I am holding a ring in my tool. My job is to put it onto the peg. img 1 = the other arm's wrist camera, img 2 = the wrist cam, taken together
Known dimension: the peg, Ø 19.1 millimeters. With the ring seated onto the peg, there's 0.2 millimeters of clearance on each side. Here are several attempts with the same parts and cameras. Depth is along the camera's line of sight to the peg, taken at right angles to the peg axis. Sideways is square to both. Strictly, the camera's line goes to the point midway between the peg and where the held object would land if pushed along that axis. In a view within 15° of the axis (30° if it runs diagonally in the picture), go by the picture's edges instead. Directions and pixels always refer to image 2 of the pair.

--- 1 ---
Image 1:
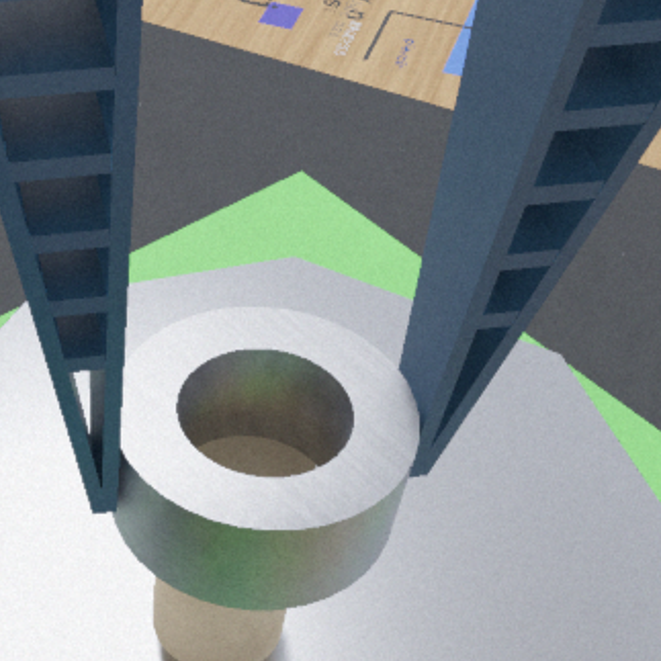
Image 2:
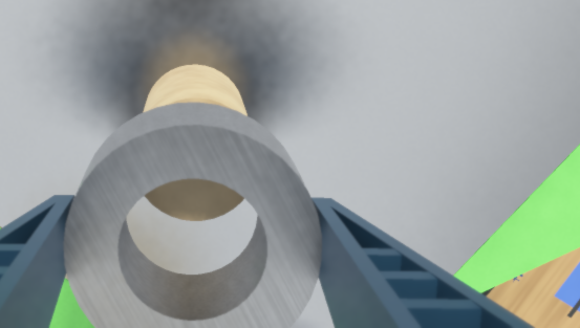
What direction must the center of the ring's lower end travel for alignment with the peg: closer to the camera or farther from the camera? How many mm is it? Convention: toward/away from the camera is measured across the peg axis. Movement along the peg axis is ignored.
closer, 7.5 mm

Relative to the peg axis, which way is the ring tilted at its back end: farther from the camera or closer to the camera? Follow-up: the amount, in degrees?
farther, 1 degree
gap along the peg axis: 2.1 mm

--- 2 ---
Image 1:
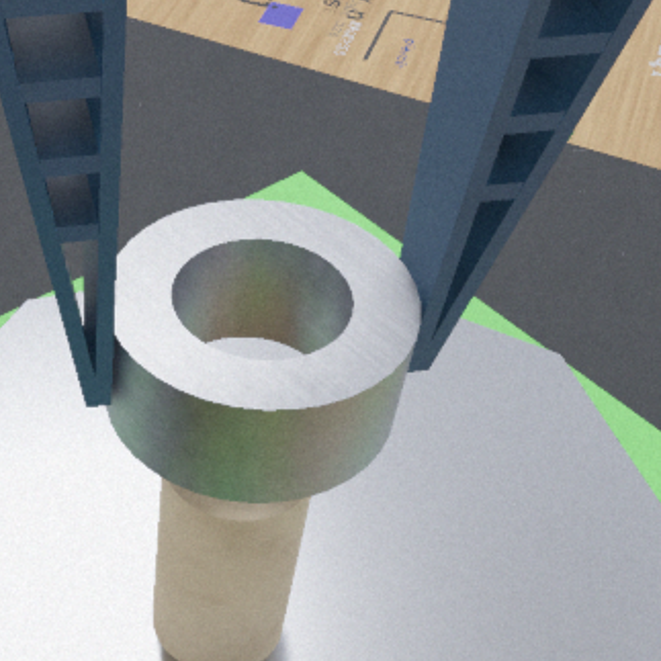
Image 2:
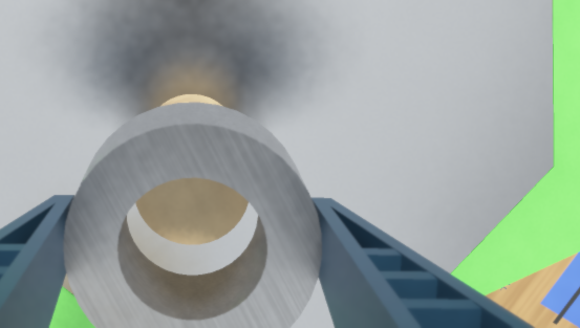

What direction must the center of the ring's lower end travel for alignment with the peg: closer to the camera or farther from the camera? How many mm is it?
0.0 mm

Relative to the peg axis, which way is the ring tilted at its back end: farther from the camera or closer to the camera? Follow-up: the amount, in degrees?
0 degrees
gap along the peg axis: 11.6 mm

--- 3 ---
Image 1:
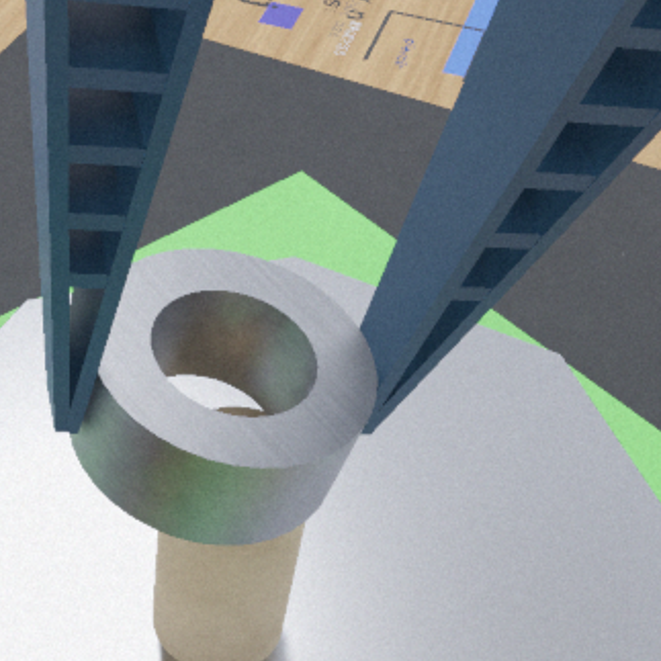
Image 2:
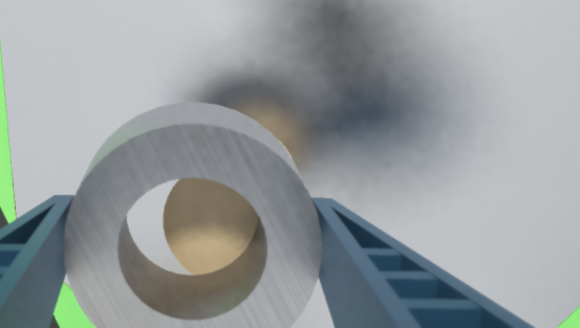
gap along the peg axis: 3.2 mm

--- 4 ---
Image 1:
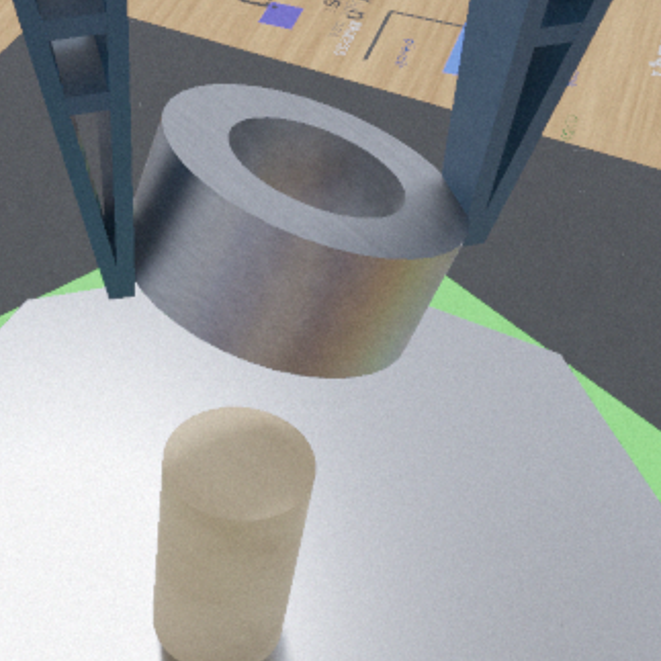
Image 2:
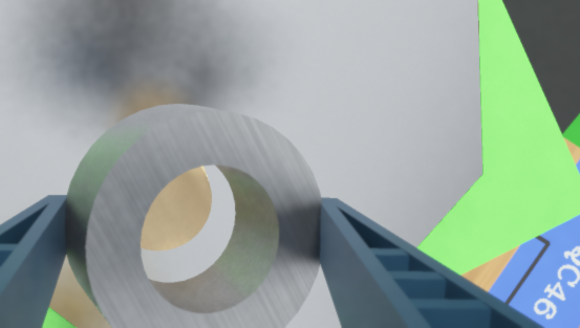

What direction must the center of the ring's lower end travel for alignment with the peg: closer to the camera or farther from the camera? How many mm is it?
farther, 4.4 mm

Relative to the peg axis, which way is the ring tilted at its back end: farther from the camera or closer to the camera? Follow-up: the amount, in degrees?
closer, 4 degrees
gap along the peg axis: 23.8 mm

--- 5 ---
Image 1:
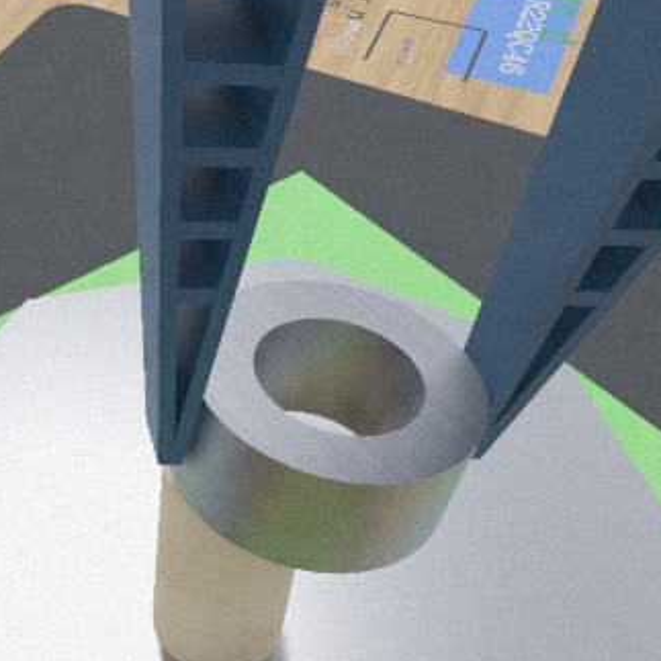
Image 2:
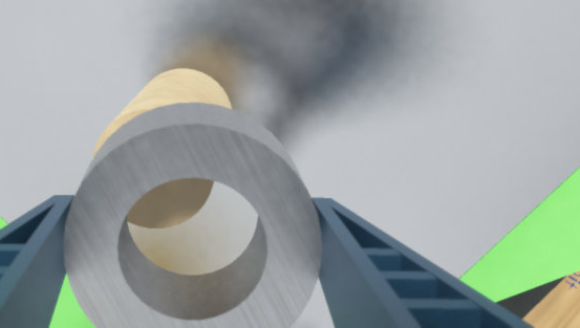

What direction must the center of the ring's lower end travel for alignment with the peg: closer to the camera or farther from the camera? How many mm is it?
closer, 2.1 mm

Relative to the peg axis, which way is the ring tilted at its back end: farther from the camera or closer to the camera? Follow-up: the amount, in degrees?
closer, 5 degrees
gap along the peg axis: 3.5 mm

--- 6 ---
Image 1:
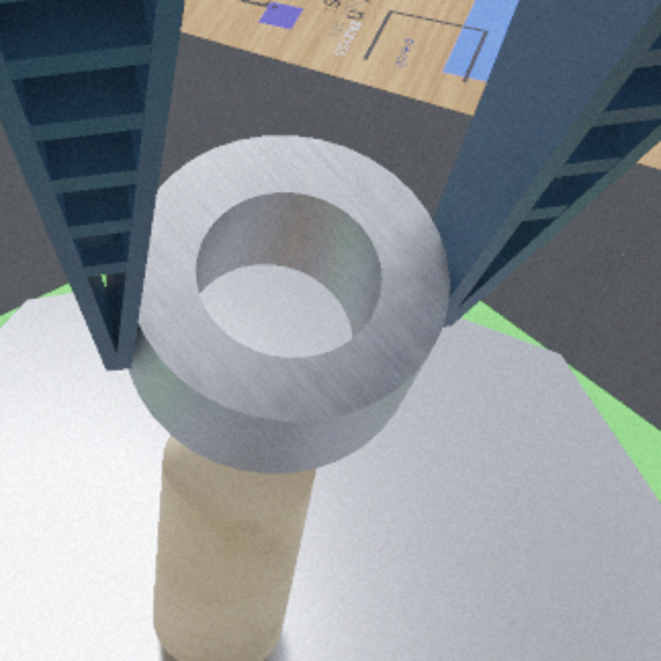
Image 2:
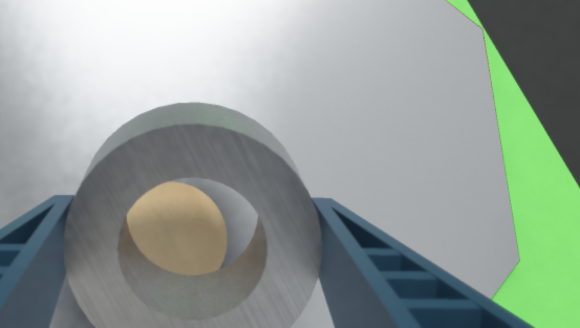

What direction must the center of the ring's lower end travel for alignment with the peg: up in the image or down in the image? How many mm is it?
down, 4.1 mm

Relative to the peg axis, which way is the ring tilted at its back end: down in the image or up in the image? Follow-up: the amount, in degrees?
down, 20 degrees
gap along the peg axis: 16.0 mm
